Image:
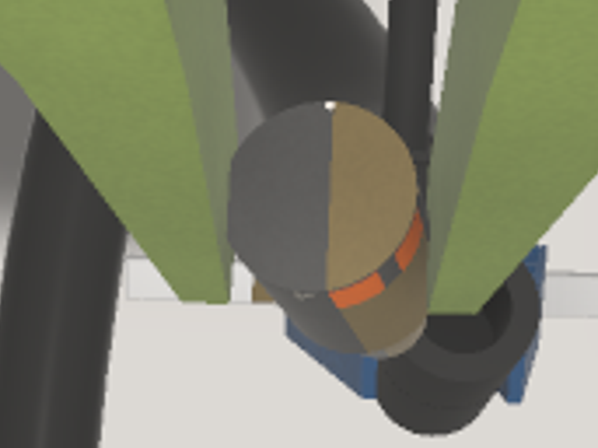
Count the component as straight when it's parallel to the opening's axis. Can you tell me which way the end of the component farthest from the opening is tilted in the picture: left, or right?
Left

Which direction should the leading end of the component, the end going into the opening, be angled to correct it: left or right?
left

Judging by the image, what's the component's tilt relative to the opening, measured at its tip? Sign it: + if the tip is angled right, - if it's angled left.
11°

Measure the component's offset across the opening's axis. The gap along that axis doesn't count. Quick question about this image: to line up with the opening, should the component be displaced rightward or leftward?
It should be displaced rightward.

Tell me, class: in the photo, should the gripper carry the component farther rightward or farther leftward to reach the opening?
It should carry it farther rightward.

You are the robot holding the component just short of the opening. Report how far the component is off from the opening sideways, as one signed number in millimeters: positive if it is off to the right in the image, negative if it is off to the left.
-10.5 mm

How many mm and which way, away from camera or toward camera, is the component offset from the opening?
6.9 mm toward the camera.
